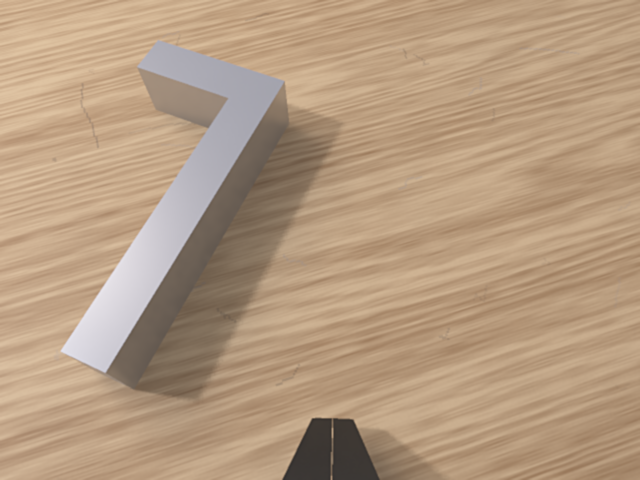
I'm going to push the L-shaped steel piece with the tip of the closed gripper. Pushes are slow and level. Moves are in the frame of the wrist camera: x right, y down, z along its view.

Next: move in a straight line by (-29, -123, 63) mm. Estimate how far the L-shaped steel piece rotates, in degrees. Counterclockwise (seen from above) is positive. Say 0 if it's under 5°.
17

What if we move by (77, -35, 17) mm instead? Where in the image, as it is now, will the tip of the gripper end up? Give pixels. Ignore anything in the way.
(575, 296)

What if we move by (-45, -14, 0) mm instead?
(173, 374)
